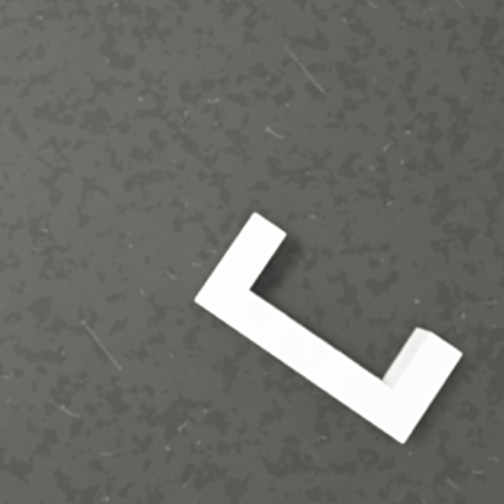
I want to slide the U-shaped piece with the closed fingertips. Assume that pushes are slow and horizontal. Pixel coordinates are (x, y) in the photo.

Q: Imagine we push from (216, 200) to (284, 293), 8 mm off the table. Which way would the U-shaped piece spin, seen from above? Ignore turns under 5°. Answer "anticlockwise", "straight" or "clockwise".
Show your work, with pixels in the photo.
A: In the photo, it goes mostly down.
The center of mass is at (316, 337).
The push's line passes through the center of mass.
Pushing down, through the center of mass, slides it with almost no turn.
Answer: straight
